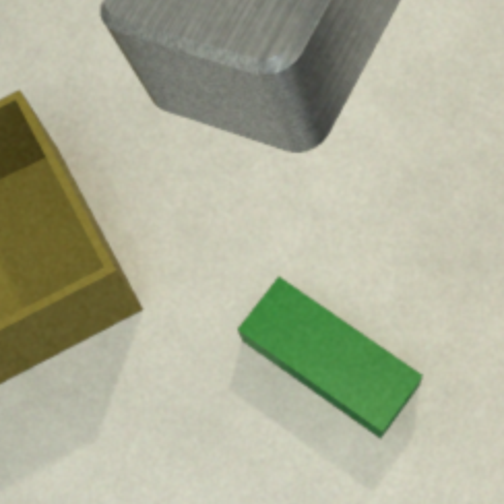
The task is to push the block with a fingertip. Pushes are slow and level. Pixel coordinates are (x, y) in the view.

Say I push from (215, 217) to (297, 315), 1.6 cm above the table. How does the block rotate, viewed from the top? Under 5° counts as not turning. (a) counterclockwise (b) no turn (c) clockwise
b
